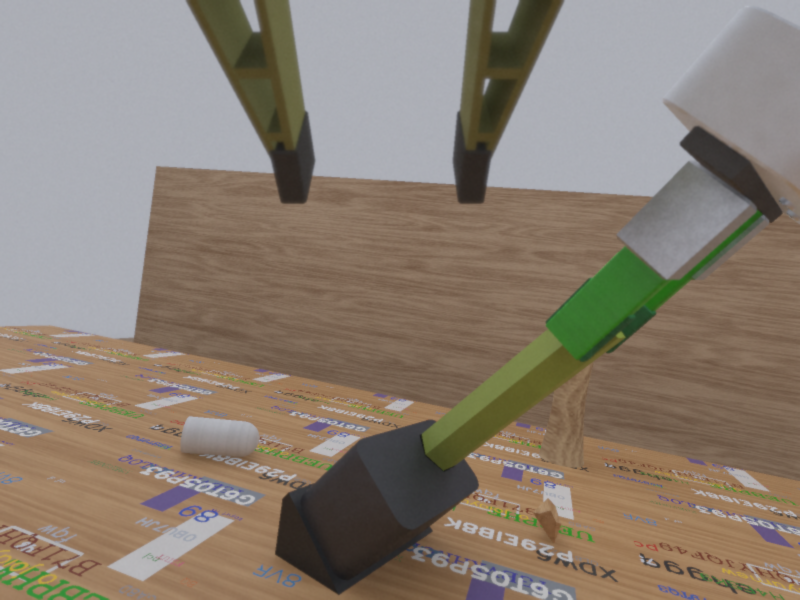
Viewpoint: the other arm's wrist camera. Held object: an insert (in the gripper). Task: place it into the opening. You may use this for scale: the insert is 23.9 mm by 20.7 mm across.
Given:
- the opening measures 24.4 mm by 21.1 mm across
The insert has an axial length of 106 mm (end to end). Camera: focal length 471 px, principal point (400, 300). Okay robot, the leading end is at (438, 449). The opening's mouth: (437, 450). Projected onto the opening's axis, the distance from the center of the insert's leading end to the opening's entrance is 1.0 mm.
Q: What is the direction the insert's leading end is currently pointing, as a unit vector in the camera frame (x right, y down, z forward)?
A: [-0.62, 0.66, 0.44]

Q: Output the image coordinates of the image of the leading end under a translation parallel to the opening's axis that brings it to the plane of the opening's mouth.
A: (437, 450)

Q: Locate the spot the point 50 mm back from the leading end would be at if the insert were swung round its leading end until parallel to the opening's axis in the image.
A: (507, 390)

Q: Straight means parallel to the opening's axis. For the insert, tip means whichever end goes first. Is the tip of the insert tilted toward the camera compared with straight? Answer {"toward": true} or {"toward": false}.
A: {"toward": false}

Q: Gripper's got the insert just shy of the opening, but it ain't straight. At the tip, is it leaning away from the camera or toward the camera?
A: Away

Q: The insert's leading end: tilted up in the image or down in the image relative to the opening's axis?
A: up

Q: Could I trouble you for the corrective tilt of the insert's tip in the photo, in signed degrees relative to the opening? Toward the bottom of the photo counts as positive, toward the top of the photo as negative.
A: +2°

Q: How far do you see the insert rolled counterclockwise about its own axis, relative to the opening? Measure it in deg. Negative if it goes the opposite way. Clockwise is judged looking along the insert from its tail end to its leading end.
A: -2

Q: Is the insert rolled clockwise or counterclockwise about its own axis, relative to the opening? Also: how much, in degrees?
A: clockwise, 2 degrees

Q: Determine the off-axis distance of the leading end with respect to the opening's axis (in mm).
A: 0.1 mm
